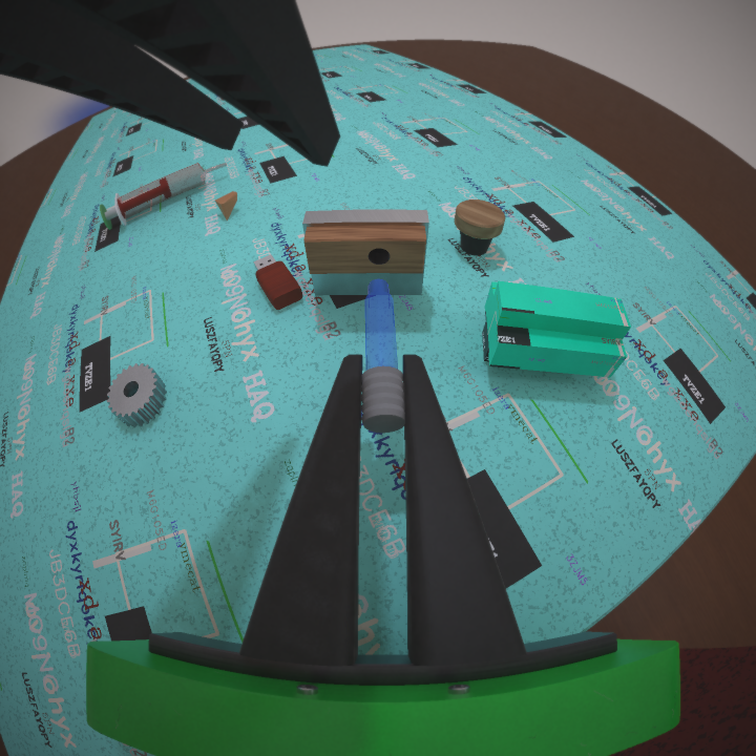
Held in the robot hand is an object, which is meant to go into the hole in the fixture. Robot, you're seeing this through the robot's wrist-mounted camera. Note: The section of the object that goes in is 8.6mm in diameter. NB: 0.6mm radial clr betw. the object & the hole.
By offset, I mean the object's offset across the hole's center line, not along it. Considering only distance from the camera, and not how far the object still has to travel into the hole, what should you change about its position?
Move it farther from the camera

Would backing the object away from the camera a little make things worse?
No

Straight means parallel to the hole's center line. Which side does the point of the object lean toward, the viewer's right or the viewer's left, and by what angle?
The viewer's left, 2.2°

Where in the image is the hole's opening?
x=379, y=256

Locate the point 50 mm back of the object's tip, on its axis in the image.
x=382, y=388

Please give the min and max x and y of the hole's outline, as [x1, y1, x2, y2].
[368, 248, 389, 264]

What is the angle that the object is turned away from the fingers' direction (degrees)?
2.2°

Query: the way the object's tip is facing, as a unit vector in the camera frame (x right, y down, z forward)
[-0.04, -0.83, 0.55]

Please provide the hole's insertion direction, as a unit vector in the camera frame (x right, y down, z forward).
[0.00, -0.84, 0.55]

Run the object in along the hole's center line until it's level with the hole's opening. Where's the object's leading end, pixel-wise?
x=378, y=251
